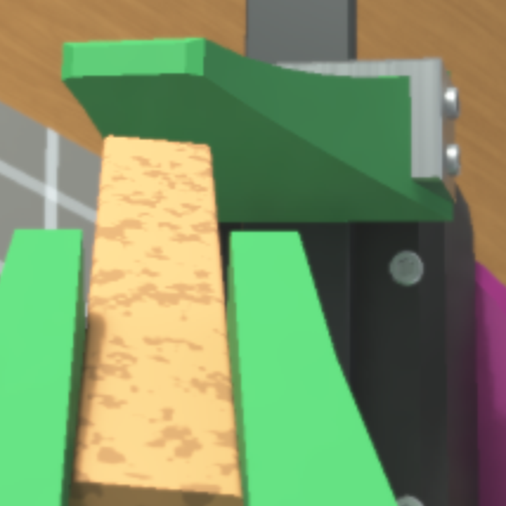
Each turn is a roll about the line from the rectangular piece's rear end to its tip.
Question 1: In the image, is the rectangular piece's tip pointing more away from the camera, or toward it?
Away
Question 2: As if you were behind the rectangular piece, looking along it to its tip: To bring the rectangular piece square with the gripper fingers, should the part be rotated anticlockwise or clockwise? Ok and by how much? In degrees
Anticlockwise, 5 deg
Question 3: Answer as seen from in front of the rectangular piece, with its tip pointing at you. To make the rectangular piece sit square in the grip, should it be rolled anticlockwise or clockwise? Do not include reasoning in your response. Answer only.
Clockwise
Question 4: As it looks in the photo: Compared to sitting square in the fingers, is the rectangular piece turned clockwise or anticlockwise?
Clockwise
